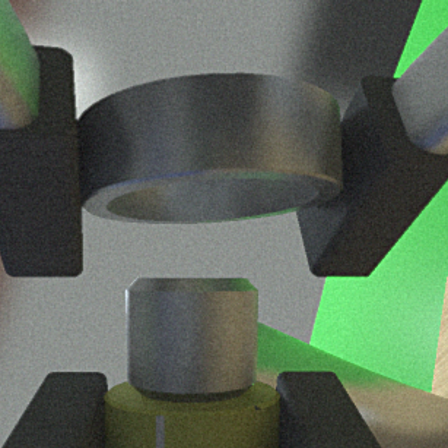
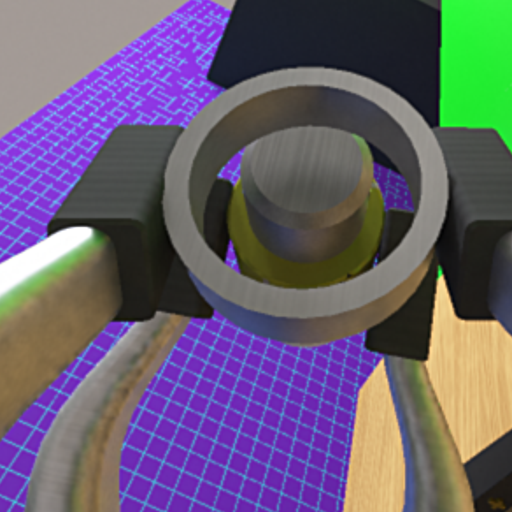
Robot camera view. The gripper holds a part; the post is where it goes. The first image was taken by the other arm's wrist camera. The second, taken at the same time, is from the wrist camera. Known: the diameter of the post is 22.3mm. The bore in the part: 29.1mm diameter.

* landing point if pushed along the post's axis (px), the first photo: (211,278)
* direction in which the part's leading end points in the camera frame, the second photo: [0.02, 0.59, 0.81]
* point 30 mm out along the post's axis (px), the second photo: (307,43)

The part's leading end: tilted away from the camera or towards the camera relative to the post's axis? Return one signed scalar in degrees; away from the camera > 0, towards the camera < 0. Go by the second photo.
-3

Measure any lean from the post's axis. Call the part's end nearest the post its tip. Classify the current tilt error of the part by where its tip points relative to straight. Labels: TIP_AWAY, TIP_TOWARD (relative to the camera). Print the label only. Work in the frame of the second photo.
TIP_TOWARD
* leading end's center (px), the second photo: (308,212)
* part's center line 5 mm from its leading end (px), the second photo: (307,194)

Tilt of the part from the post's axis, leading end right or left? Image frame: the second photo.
right

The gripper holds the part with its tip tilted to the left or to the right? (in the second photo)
The tip is tilted to the right.
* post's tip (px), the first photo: (192,277)
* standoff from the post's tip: 10.2 mm
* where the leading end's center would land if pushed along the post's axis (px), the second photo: (308,240)
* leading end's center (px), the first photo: (211,204)

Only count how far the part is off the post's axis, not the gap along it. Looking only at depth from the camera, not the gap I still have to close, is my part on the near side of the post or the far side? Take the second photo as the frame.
It's on the near side.

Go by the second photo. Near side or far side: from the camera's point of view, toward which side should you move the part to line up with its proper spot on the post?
Far side
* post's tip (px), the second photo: (307,161)
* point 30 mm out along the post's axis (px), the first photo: (191,87)
